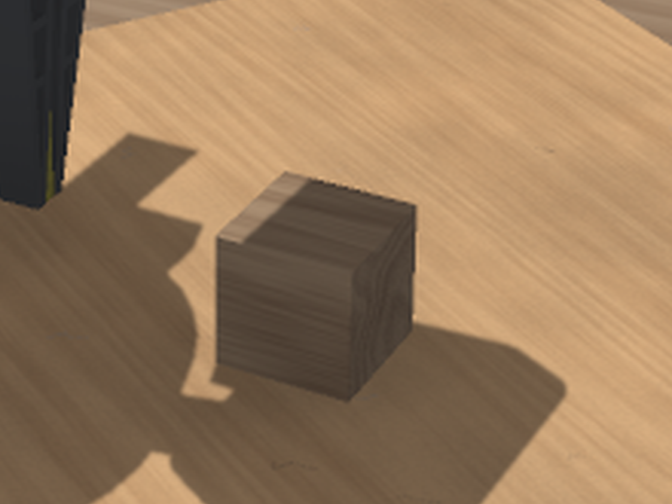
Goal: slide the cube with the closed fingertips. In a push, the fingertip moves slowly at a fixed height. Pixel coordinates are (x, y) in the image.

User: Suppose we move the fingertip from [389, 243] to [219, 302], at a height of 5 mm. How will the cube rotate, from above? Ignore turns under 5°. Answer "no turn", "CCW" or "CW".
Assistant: CCW
